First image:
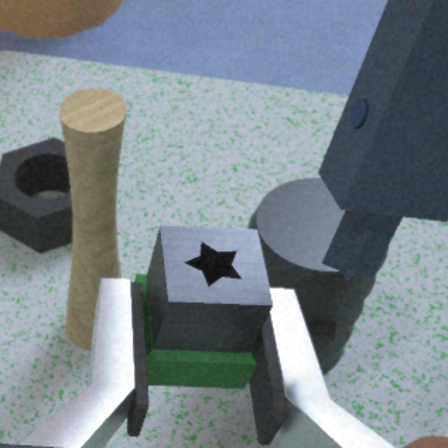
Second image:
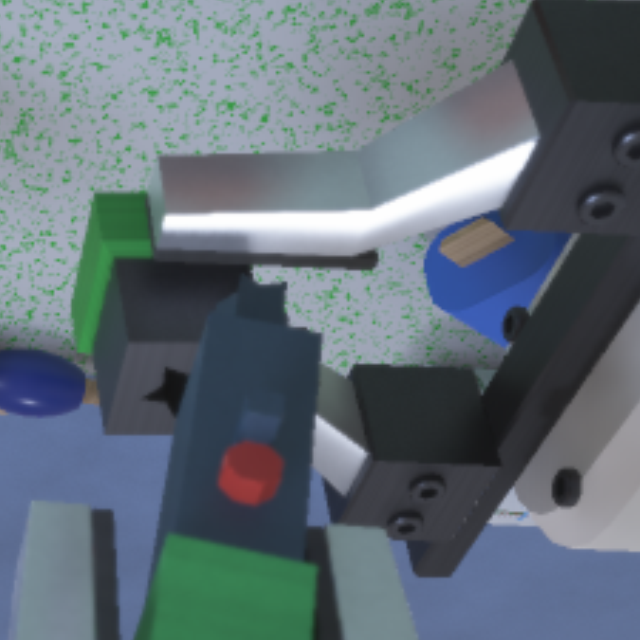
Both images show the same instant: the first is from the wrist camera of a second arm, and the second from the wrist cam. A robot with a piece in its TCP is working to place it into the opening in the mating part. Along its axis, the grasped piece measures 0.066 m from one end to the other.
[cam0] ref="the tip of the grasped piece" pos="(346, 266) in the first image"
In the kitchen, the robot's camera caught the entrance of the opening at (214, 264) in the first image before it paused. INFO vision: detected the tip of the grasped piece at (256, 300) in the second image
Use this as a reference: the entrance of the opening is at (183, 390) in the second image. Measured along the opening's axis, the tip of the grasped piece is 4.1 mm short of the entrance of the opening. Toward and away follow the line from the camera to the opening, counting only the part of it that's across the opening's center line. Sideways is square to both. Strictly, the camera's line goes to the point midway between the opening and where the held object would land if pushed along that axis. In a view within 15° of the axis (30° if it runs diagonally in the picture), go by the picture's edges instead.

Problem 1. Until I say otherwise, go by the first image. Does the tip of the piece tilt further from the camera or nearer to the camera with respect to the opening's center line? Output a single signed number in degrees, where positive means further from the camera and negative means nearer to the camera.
-16.1

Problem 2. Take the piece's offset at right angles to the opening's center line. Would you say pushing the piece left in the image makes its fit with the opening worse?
No

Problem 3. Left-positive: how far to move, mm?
18.1 mm
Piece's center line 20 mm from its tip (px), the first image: (403, 148)
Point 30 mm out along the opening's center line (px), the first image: (271, 114)
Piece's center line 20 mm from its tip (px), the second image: (239, 432)
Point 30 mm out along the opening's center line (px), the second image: (225, 606)
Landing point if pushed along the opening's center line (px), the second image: (249, 272)
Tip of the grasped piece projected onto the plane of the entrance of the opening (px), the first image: (336, 283)
